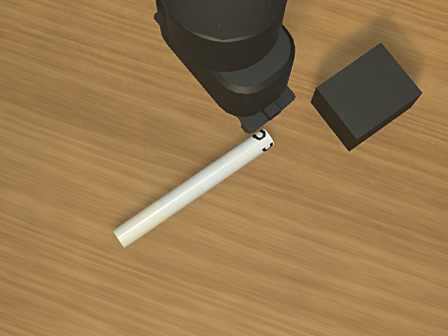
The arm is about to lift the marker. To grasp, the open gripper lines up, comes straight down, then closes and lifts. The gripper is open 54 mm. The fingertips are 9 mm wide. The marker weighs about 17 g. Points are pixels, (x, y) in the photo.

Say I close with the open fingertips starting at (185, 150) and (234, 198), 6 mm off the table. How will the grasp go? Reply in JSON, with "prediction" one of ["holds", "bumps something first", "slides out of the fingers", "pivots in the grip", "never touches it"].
{"prediction": "holds"}
